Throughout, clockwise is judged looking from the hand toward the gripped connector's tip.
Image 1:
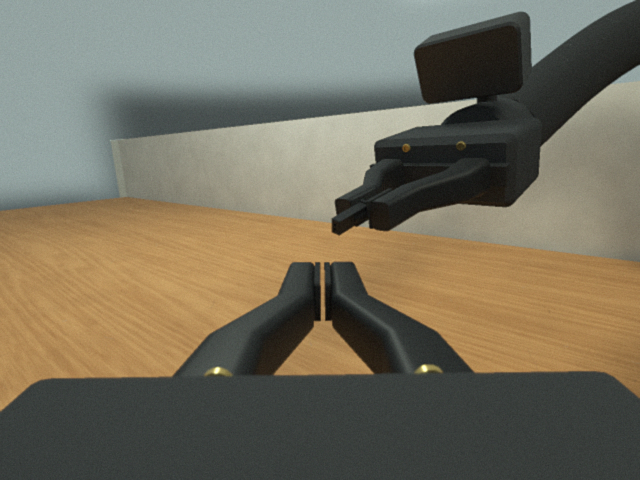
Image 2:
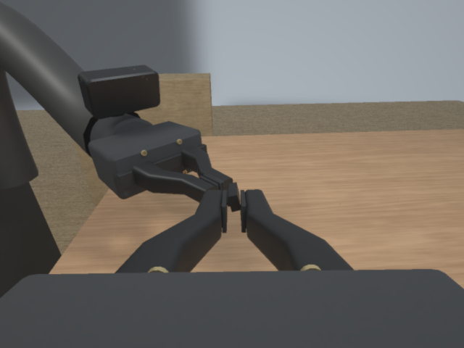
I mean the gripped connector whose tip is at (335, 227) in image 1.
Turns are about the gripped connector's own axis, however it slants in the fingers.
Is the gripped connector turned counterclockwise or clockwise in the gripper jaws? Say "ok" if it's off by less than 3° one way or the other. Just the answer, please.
counterclockwise
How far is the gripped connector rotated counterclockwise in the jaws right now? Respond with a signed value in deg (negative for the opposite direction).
14
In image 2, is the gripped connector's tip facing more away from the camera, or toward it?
away
